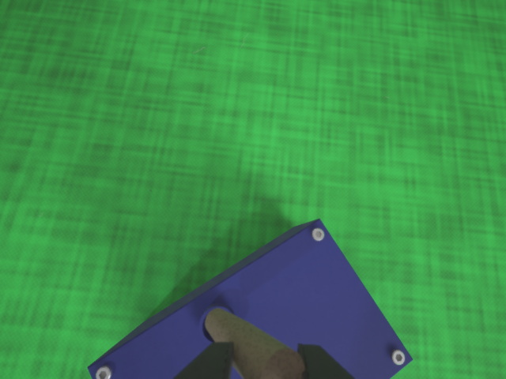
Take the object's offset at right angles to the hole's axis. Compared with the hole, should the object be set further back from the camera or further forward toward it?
Further back
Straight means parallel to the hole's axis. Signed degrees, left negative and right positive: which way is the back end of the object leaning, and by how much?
+24°
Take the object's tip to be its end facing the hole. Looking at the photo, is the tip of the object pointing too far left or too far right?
It's pointing too far left.
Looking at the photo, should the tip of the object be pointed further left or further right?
It should be pointed further right.
